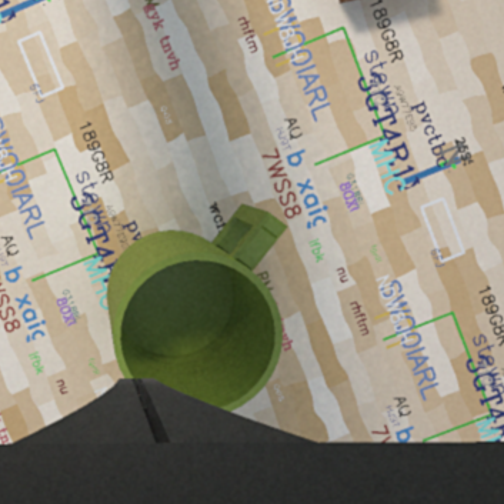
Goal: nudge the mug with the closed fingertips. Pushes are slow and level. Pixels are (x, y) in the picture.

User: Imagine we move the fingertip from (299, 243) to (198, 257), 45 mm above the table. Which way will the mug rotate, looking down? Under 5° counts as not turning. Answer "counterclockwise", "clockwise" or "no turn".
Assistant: counterclockwise

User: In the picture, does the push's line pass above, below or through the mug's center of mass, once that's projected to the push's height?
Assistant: Above it

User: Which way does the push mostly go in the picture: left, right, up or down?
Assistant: left
